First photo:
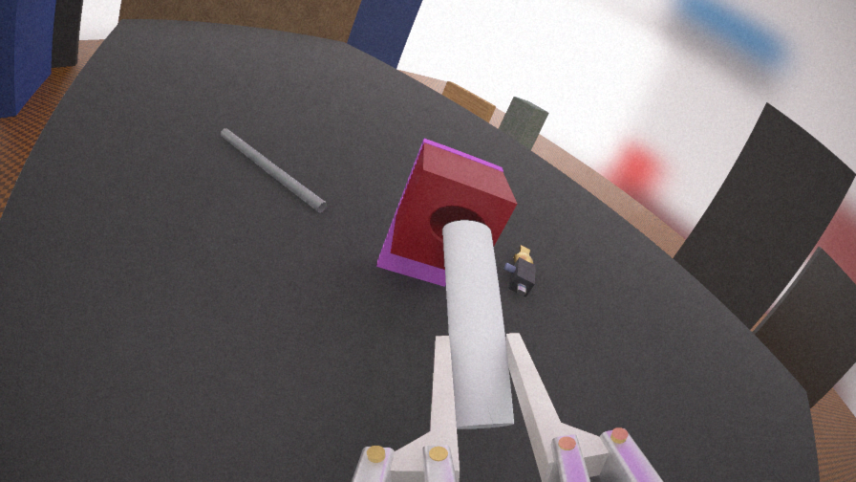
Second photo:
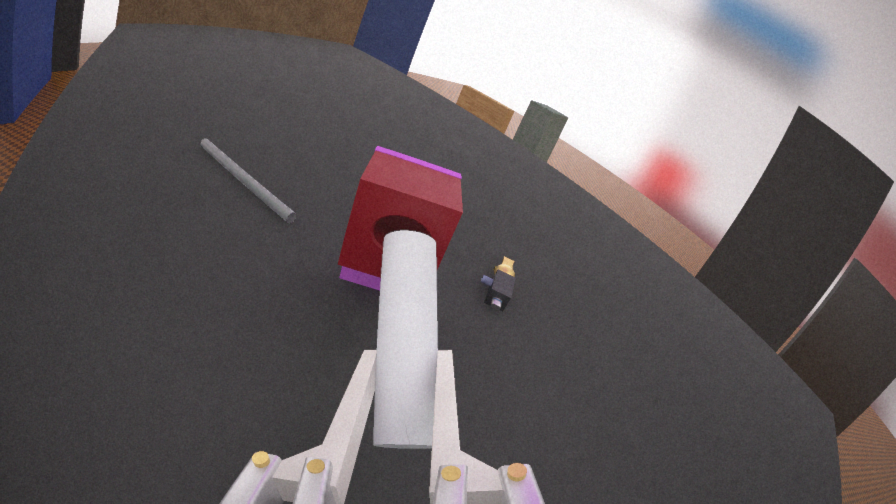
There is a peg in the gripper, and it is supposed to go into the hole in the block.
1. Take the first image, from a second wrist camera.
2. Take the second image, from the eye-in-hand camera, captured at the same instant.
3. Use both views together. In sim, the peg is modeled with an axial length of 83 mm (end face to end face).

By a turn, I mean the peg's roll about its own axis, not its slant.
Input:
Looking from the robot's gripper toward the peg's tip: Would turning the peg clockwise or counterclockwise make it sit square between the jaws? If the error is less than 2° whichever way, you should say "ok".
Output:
counterclockwise
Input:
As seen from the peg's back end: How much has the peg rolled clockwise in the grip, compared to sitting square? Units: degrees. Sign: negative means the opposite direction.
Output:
+20
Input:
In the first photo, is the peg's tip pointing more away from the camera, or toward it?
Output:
away
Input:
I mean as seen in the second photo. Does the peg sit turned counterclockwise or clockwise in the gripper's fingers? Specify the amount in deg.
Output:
clockwise, 20°
